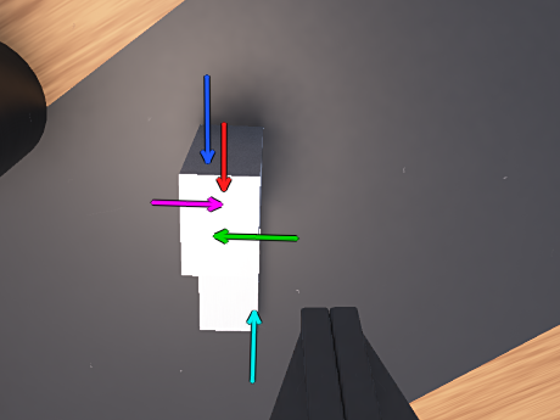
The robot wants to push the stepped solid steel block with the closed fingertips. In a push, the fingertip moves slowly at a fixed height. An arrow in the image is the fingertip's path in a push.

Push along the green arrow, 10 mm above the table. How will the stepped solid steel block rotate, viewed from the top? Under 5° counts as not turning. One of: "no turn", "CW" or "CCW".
CW
